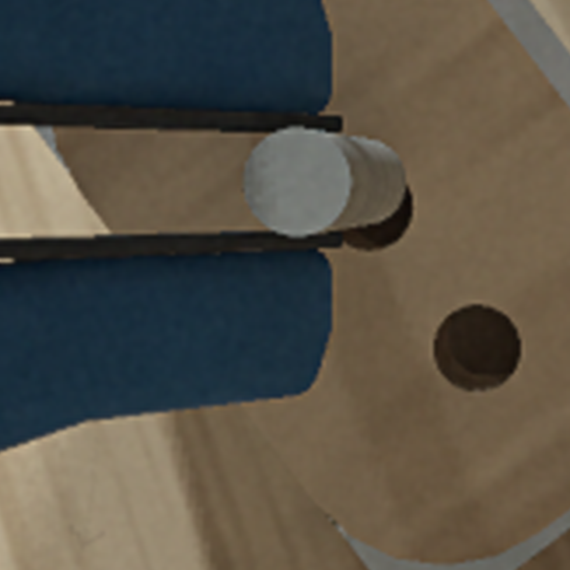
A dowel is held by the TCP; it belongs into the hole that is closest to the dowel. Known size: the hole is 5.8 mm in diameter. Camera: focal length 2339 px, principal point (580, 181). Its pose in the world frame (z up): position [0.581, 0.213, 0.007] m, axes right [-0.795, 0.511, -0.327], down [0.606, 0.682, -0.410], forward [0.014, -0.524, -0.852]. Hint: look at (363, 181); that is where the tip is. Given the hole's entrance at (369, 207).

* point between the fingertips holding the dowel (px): (304, 181)
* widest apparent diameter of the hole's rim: 88 px
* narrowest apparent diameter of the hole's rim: 87 px
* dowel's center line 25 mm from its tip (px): (309, 181)
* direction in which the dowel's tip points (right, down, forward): [0.02, 0.00, 1.00]
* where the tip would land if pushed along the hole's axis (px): (379, 181)
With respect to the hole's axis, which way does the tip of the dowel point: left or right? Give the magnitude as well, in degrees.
0°
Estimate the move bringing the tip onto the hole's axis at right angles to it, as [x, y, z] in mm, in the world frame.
[1.5, 0.8, -0.5]
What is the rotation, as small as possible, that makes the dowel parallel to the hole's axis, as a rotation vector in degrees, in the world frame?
[0, 0, 0]
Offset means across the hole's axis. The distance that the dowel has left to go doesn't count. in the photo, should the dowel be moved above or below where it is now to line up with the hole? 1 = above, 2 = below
2
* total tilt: 0°
